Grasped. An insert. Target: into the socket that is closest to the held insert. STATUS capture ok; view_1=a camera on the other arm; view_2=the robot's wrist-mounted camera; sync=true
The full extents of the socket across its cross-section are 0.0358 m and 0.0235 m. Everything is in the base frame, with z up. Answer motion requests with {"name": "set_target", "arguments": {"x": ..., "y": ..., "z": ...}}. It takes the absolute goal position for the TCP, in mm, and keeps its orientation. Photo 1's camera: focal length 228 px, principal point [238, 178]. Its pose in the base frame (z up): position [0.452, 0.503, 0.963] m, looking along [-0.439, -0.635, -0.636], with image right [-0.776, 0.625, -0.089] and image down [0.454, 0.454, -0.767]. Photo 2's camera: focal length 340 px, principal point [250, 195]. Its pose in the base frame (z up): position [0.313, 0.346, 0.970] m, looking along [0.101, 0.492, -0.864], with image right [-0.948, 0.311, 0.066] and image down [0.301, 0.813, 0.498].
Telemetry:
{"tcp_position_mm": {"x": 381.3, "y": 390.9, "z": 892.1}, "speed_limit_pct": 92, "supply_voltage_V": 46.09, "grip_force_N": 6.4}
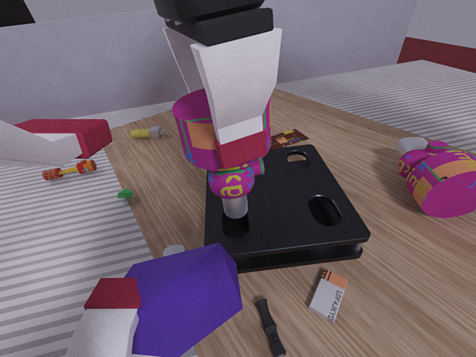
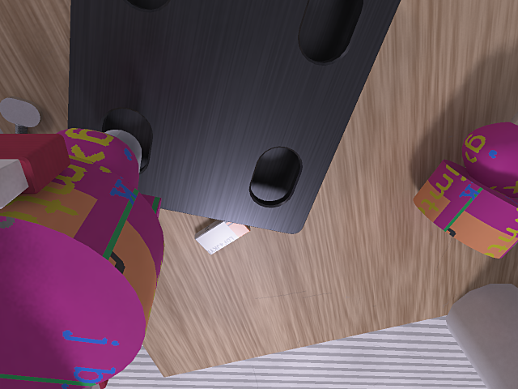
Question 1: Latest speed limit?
92%
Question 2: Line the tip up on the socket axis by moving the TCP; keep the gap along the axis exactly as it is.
{"name": "set_target", "arguments": {"x": 383.1, "y": 389.7, "z": 892.1}}
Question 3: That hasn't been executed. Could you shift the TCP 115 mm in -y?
{"name": "set_target", "arguments": {"x": 381.3, "y": 275.9, "z": 892.1}}
